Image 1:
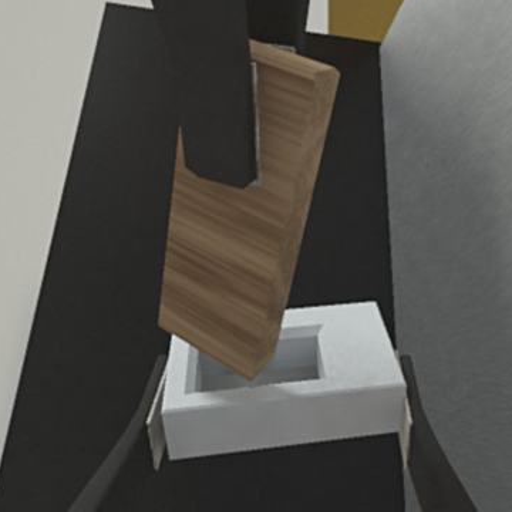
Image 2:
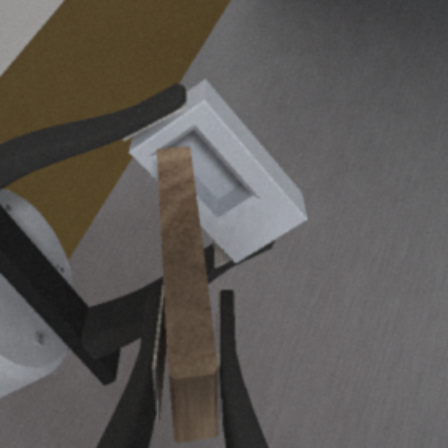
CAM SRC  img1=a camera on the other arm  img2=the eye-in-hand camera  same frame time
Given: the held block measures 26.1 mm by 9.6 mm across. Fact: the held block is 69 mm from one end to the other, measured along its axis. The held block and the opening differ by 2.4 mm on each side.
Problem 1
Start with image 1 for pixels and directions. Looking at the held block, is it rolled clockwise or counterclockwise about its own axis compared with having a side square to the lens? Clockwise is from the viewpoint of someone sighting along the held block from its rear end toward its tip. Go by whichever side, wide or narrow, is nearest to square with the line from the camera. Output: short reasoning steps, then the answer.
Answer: Across its tip, its midline runs from [175, 319] to [258, 370]
Square to the camera, that would run from [161, 337] to [267, 350]
So it's rolled about 31° clockwise
Final answer: Clockwise
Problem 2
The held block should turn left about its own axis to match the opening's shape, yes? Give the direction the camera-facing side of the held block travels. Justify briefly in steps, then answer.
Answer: Across its tip, its midline runs from [175, 319] to [258, 370]
Matched to the opening, that would run from [161, 341] to [267, 346]
So it's rolled about 37° left
Final answer: No
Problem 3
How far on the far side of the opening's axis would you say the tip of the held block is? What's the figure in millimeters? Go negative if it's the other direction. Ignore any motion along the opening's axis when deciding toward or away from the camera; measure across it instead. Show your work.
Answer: Image 1: tip at [215, 343], opening at [259, 356]
Image 2: tip at [175, 179], opening at [206, 178]
Let g be the gap along the axis, d the offset away from image 1's camera, and s the offset to the right in image 1
s ≈ -10.1 mm
In image 1 it looks 3.7 mm out along the axis: 0.7 g + 0.71 d + 0.04 s = 3.7
In image 2 it looks 0.4 mm out along the axis: 0.55 g - 0.56 d + 0.62 s = 0.4
Solving: g = 9.0 mm, d = -3.1 mm
Final answer: -3.1
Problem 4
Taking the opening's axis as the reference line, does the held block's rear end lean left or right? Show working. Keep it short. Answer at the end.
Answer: Tip at [215, 343]
50 mm back along its center line: [248, 146]
If it were straight, that would be at [194, 143]
The difference has a component of 53.8 px right
At about 5.34 px/mm, that's 53.8 / 5.34 = 10.1 mm
Its rear end leans asin(10.1 / 50) = 12° that way, so its tip points left
Final answer: Right
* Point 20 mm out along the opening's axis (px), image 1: [256, 291]
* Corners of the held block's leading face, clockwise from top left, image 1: [163, 328], [186, 311], [268, 360], [248, 380]
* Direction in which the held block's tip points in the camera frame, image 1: [-0.20, 0.89, 0.41]
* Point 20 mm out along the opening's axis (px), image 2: [204, 217]
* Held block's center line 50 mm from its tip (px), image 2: [188, 328]
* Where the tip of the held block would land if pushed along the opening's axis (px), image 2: [177, 163]
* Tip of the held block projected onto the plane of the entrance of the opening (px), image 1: [218, 372]
